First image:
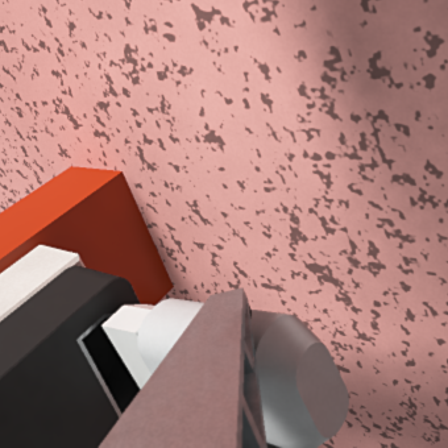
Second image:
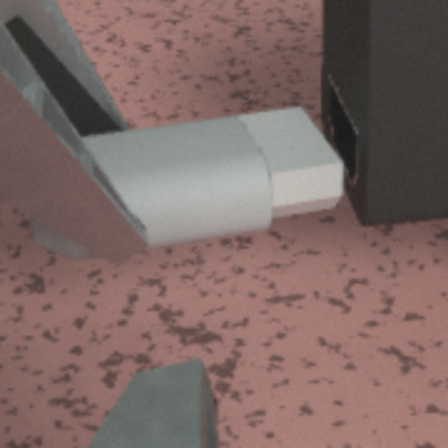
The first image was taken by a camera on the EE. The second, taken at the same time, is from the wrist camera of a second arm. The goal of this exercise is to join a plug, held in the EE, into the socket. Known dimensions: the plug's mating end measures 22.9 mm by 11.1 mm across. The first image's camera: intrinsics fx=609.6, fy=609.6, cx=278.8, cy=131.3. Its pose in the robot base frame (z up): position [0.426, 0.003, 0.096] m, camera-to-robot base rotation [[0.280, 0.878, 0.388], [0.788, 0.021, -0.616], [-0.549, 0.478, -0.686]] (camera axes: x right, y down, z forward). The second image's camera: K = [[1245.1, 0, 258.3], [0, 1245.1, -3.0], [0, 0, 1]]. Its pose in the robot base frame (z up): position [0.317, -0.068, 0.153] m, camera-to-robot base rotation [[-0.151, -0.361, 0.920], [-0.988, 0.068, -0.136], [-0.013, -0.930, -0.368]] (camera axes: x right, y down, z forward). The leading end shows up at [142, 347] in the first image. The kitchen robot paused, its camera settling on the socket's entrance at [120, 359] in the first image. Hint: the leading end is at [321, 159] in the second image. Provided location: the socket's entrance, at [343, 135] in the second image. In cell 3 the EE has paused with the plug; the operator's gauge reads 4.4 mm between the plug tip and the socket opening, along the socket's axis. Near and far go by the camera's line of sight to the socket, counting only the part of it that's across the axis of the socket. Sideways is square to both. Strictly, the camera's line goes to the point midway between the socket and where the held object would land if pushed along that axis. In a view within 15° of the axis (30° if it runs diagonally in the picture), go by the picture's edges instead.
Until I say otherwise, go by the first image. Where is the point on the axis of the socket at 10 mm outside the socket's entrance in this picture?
[148, 370]

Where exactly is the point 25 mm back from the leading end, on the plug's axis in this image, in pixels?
[213, 364]

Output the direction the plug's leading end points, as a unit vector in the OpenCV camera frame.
[-0.73, 0.10, 0.67]

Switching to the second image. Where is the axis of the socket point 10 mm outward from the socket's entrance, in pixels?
[290, 139]

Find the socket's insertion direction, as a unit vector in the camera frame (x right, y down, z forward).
[0.99, -0.07, 0.14]

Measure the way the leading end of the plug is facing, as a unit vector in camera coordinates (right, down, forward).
[0.96, -0.11, 0.27]

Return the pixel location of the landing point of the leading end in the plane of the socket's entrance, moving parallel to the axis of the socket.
[344, 157]

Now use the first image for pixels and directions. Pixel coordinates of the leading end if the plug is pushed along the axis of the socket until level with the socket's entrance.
[130, 342]

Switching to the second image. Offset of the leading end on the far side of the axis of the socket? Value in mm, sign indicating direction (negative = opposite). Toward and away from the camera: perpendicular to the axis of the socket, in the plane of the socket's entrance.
0.7

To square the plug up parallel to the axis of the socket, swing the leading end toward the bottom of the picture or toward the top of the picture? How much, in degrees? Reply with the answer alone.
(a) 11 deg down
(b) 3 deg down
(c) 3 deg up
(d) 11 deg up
b

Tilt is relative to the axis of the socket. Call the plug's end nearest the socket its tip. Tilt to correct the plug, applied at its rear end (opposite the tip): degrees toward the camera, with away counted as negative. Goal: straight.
-7°

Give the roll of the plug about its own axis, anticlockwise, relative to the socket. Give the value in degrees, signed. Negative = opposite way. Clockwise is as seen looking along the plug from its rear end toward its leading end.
0
